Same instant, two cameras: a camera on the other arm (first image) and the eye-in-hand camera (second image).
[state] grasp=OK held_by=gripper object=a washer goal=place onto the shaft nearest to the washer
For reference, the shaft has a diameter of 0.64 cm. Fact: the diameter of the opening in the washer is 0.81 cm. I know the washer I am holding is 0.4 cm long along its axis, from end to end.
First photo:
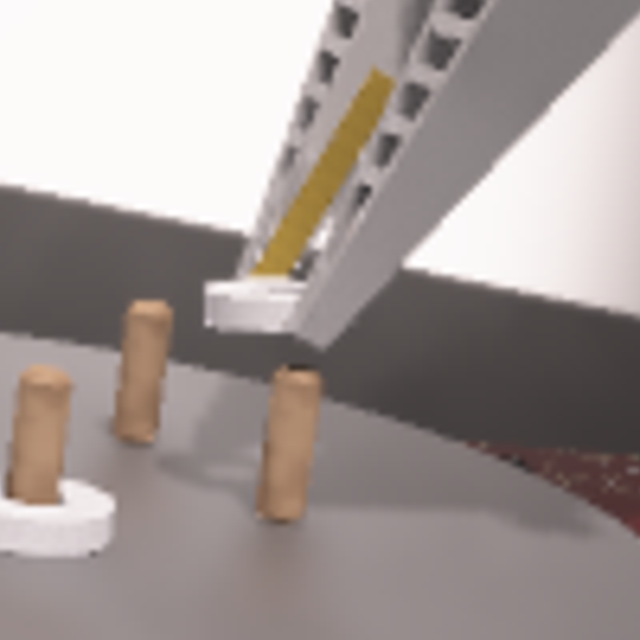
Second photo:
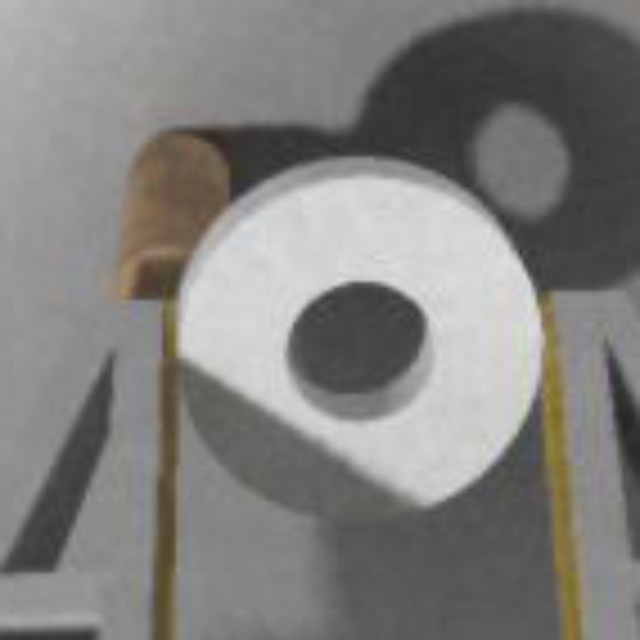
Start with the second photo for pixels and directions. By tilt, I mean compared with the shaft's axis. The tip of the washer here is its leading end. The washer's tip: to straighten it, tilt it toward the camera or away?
Toward, by 6°.

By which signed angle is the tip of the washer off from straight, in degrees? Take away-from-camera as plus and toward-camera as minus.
+6°

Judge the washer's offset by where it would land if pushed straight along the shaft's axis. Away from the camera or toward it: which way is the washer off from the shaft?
toward

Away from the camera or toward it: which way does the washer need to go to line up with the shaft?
away

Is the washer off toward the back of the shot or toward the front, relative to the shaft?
Toward the front

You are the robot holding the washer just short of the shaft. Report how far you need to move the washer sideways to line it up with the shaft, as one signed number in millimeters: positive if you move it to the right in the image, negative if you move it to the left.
-10 mm

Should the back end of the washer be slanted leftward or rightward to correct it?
It should be slanted leftward.
